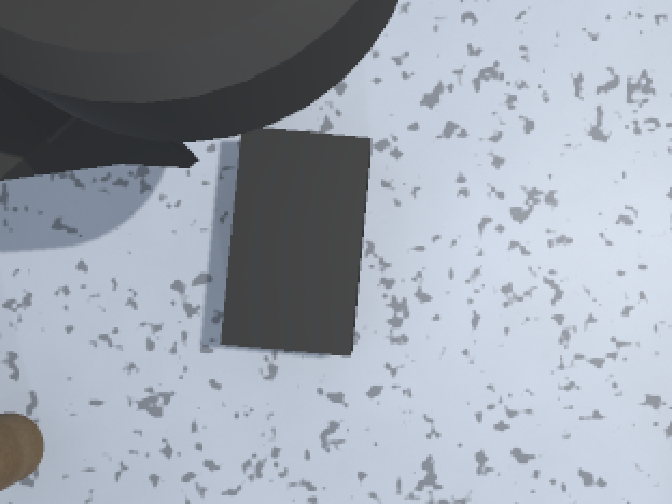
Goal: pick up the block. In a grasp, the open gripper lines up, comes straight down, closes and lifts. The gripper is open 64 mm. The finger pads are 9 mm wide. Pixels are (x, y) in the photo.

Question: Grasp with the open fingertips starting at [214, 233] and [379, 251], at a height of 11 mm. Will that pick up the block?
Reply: Yes.
